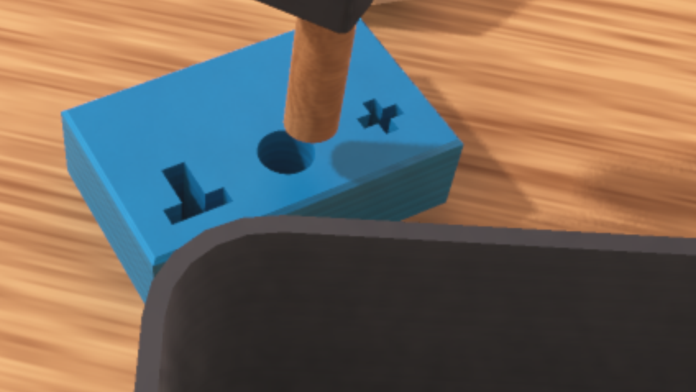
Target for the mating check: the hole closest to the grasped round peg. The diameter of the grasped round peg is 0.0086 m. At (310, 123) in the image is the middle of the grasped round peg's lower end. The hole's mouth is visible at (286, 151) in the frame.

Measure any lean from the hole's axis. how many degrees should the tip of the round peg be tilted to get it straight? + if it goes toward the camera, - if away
-3°
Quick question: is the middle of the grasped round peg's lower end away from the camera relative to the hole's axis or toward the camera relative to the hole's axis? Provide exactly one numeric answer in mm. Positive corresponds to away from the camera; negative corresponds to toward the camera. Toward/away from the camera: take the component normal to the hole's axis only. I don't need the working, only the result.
-0.5
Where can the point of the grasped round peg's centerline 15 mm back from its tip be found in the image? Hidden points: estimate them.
(322, 48)
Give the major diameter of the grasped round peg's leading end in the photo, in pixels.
55 px
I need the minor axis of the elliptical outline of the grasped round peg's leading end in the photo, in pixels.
38 px
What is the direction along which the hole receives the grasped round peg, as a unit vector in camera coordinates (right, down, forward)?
[-0.01, 0.53, 0.85]
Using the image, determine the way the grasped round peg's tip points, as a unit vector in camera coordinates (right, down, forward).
[-0.02, 0.57, 0.82]
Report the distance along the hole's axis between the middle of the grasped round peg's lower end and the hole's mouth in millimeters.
7.7 mm
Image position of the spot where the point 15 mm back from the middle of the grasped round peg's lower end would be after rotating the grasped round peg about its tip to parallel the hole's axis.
(321, 51)
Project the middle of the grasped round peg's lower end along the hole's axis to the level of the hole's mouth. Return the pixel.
(306, 156)
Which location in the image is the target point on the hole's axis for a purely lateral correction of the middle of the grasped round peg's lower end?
(290, 118)
